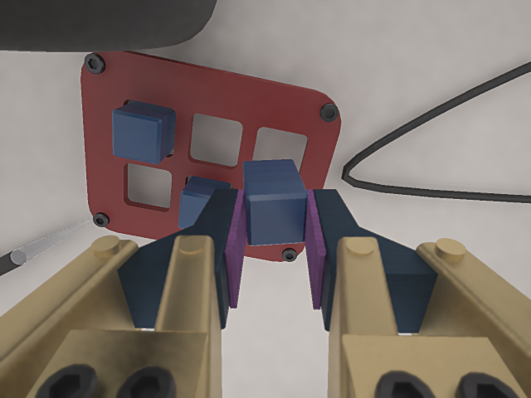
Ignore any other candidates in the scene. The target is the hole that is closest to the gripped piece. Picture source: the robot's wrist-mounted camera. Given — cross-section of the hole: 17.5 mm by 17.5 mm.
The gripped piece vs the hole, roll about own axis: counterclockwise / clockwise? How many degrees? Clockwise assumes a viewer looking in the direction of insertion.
Counterclockwise, 11 deg
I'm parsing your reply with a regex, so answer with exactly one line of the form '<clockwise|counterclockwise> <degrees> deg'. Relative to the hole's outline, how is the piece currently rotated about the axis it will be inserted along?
counterclockwise 11 deg
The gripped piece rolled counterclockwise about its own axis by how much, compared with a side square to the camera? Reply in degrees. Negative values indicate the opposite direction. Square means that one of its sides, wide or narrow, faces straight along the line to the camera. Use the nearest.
-12
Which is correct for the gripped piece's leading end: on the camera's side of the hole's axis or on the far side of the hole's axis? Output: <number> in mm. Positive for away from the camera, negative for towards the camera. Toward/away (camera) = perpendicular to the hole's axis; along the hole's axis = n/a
+2.8
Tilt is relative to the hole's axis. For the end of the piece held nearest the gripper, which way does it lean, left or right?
right
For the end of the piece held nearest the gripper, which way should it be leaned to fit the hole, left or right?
left
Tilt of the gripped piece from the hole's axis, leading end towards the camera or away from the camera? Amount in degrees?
Towards, 4 deg
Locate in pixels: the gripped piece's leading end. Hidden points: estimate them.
(267, 181)
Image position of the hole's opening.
(278, 155)
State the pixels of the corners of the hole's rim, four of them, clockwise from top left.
(258, 125), (309, 136), (297, 183), (249, 173)
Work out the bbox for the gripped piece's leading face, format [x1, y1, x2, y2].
[245, 160, 290, 201]
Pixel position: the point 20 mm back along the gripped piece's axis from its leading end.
(276, 218)
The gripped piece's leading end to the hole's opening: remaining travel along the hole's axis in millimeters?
16.8 mm
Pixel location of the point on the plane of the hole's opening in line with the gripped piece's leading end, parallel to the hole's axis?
(269, 162)
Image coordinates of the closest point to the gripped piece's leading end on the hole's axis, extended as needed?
(278, 173)
